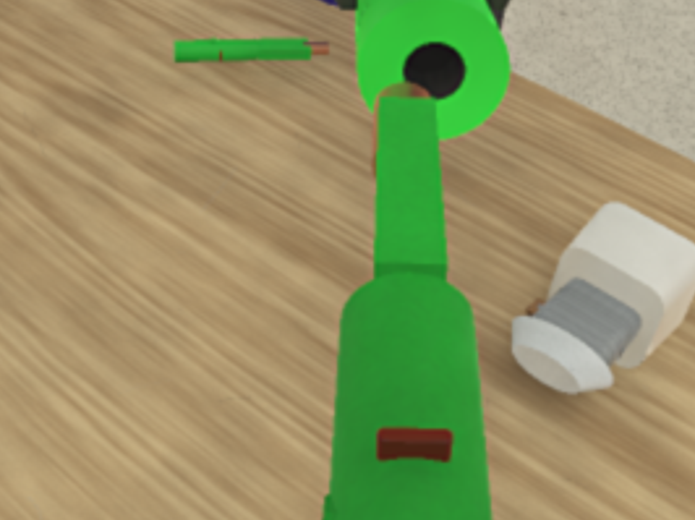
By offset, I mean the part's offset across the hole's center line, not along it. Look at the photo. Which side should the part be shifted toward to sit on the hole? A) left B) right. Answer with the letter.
B
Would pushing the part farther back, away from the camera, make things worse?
Yes
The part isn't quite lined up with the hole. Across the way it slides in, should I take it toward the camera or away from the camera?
toward
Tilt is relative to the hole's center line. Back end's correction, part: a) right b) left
a
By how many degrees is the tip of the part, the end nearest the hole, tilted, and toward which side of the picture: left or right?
3.9° to the right
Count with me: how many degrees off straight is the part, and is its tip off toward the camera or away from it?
4.7 degrees, toward the camera.
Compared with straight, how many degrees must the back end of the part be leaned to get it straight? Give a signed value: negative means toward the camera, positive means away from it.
-4.7°
